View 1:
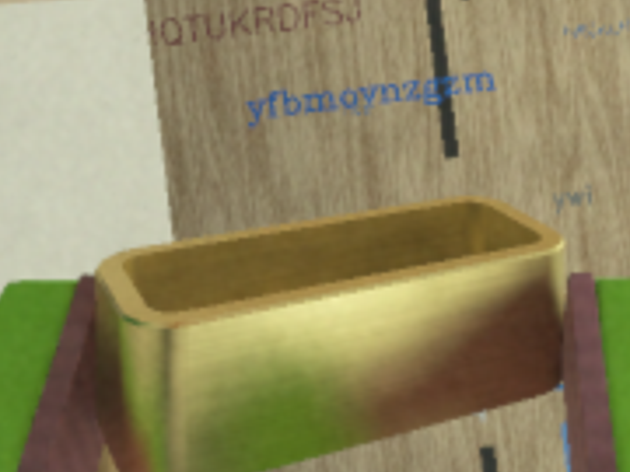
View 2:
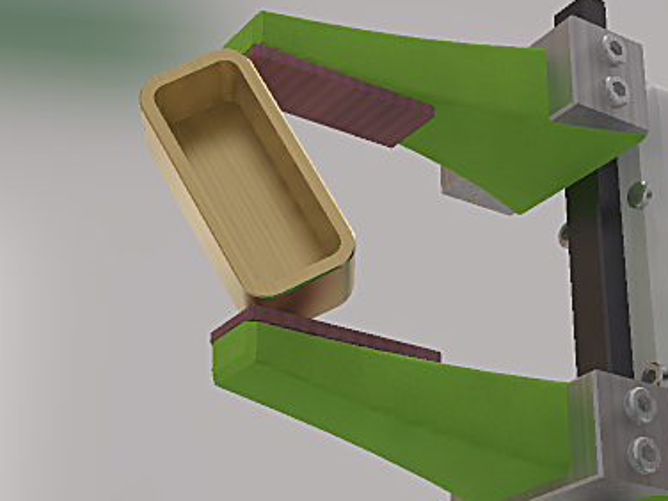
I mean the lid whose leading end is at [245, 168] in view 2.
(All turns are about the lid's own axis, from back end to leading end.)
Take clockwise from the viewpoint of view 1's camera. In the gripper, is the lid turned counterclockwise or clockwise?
counterclockwise
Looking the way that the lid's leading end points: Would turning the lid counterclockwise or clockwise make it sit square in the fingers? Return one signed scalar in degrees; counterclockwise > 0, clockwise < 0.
28
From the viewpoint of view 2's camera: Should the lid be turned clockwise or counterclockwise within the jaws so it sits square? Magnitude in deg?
28 degrees clockwise
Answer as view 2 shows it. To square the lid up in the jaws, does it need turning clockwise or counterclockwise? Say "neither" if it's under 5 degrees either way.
clockwise
